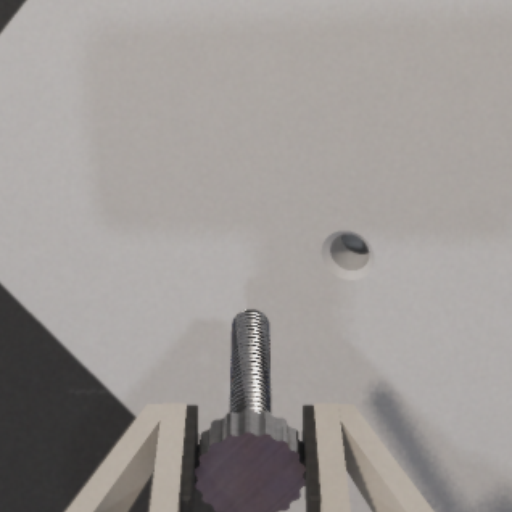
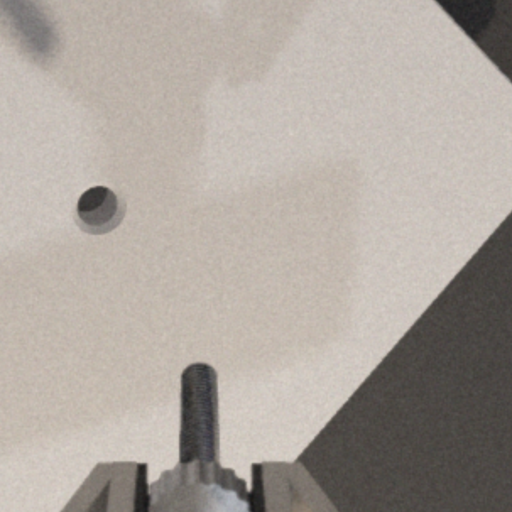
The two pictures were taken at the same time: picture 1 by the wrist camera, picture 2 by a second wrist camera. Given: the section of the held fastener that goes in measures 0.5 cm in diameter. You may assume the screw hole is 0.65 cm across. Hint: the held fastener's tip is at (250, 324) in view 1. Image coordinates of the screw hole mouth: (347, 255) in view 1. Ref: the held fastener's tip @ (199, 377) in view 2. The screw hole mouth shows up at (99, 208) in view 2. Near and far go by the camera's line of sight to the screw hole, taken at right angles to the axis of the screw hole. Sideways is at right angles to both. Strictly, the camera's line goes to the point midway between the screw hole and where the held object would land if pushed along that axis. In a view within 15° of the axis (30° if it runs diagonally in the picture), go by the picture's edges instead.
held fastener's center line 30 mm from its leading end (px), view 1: (250, 470)
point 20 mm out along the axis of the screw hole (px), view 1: (309, 317)
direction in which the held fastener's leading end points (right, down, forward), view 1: [0.00, -0.51, 0.86]
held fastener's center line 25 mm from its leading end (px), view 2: (199, 492)
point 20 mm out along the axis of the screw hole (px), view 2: (138, 261)
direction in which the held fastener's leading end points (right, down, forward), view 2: [0.00, -0.51, 0.86]
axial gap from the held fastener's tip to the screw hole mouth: 38 mm
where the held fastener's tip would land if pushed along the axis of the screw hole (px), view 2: (115, 259)
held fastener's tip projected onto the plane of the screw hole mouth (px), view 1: (336, 202)
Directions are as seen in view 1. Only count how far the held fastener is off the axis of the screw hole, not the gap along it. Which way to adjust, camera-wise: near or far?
Far.
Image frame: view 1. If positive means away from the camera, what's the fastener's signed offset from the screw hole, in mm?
-7 mm
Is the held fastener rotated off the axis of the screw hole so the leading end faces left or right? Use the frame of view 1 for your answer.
left
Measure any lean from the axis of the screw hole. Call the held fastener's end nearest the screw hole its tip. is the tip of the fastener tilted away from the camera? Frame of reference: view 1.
yes
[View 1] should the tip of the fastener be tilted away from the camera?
no
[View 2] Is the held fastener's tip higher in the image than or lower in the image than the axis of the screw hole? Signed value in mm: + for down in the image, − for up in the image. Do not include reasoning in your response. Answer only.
9
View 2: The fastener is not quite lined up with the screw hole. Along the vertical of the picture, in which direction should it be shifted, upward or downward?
Upward
